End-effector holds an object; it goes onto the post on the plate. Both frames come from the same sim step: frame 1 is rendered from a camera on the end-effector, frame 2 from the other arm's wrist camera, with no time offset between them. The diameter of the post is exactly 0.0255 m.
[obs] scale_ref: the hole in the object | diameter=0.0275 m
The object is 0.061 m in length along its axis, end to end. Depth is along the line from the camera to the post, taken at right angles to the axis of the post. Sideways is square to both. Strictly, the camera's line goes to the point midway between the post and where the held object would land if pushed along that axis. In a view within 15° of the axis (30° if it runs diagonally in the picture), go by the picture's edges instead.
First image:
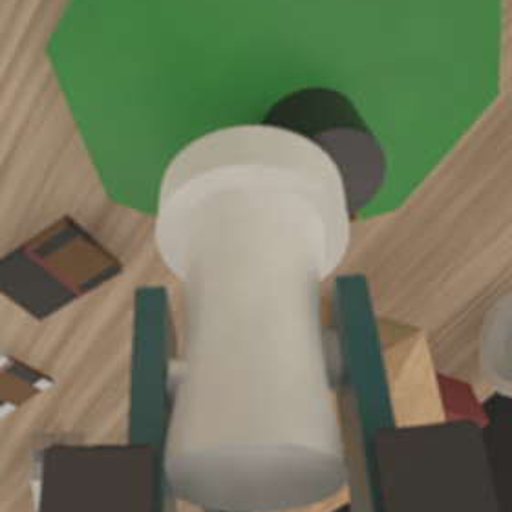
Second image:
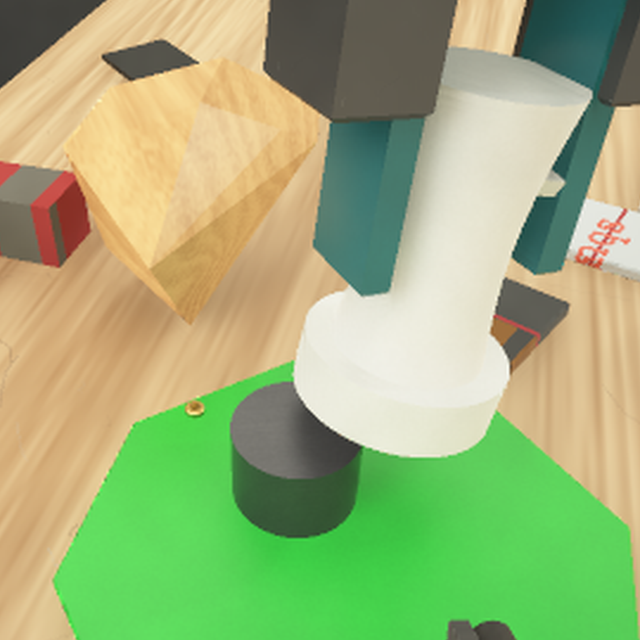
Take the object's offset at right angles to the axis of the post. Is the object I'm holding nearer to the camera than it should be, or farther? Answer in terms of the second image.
It's farther than it should be.

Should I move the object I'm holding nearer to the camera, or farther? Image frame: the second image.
I should move it nearer.

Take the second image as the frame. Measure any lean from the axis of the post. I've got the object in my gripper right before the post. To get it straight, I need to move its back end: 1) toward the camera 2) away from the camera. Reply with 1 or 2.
1

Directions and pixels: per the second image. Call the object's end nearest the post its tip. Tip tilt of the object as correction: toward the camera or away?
As correction, the tip should be tilted 8° away from the camera.

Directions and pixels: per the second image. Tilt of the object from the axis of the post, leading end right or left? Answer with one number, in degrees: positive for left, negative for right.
9

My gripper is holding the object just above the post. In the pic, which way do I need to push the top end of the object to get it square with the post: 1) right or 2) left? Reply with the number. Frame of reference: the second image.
2

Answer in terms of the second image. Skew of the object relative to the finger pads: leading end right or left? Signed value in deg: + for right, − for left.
-3
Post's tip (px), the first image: [331, 178]
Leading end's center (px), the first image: [252, 199]
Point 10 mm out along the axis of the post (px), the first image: [346, 207]
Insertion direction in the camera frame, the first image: [-0.17, -0.67, 0.73]
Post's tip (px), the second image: [296, 427]
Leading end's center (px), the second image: [389, 391]
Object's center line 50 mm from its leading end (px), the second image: [472, 140]
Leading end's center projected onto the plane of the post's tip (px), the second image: [387, 407]
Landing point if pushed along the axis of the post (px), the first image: [247, 186]
